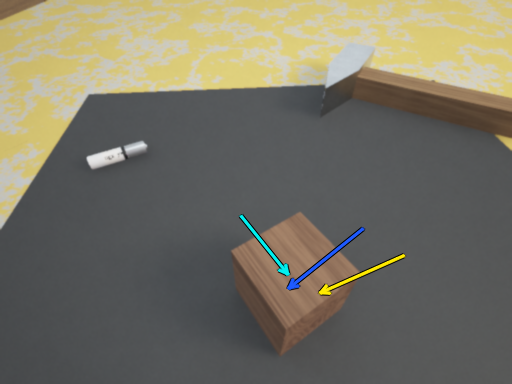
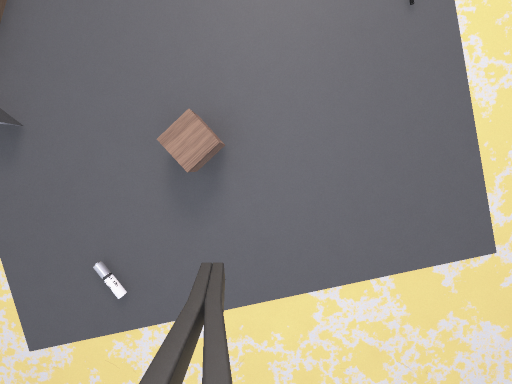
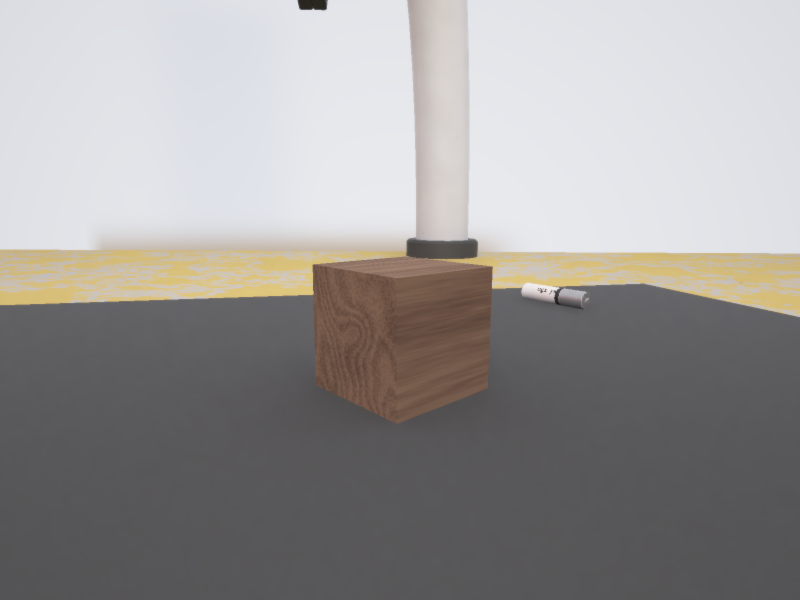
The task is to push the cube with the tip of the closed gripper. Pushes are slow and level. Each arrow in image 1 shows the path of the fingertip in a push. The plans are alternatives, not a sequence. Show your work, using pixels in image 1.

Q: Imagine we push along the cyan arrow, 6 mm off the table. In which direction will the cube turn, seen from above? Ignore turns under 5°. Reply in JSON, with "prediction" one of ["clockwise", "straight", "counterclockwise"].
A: Center of mass: (290, 282)
Path: (241, 216) to (287, 273)
Looking along the push, its line passes 7 mm left of the center of mass.
Pushing on the left turns it clockwise.
Answer: {"prediction": "clockwise"}

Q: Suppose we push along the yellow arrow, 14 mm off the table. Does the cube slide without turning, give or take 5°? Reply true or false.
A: Center of mass: (290, 282)
Path: (403, 255) to (320, 292)
Looking along the push, its line passes 9 mm left of the center of mass.
Pushing on the left turns it clockwise.
Answer: false
